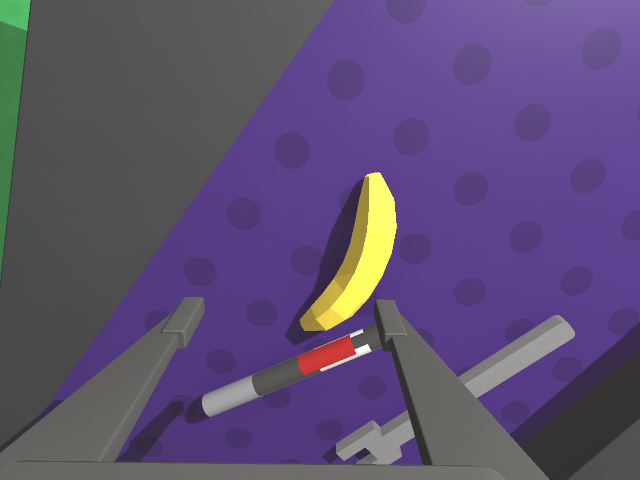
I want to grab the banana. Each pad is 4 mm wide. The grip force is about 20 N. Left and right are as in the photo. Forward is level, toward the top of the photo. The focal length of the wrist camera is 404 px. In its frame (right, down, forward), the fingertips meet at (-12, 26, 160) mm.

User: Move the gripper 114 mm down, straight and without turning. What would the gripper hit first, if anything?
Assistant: The banana

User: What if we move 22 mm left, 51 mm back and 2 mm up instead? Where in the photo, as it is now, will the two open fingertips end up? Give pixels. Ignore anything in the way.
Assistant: (164, 412) and (319, 414)

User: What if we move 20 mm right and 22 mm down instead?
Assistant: (262, 280) and (411, 282)
